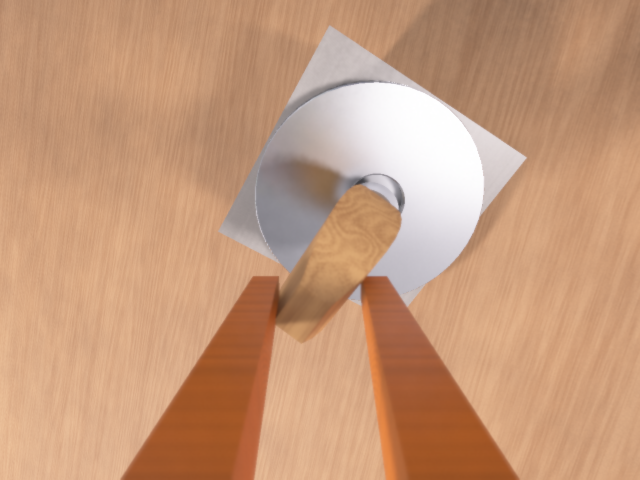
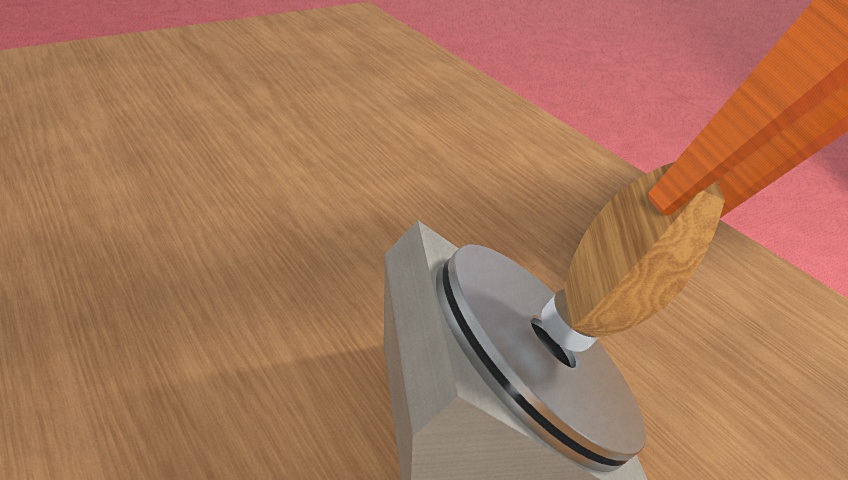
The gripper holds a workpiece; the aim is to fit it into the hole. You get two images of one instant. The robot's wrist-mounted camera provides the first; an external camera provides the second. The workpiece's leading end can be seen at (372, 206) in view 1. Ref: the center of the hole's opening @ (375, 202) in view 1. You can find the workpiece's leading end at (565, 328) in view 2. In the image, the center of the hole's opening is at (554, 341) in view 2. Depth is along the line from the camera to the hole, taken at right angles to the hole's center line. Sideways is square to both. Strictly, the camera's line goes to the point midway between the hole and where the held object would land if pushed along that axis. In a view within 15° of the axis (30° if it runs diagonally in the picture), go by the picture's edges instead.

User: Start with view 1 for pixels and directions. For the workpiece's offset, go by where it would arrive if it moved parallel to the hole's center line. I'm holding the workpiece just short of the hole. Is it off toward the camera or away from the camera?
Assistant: It's off toward the camera.
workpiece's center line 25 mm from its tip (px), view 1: (356, 230)
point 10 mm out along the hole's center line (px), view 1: (378, 210)
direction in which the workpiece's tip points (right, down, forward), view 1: [0.34, -0.42, 0.84]
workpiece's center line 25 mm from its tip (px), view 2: (604, 286)
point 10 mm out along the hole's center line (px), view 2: (574, 324)
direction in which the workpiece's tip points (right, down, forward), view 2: [-0.44, 0.66, 0.61]
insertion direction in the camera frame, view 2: [-0.66, 0.67, 0.34]
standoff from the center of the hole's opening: 7.1 mm
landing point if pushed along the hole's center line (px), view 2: (551, 340)
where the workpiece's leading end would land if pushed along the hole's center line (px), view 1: (370, 201)
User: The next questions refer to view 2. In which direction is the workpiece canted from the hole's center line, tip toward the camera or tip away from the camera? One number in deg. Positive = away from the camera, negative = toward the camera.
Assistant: 19
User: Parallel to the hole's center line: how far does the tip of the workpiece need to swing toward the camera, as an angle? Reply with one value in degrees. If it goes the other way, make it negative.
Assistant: 19
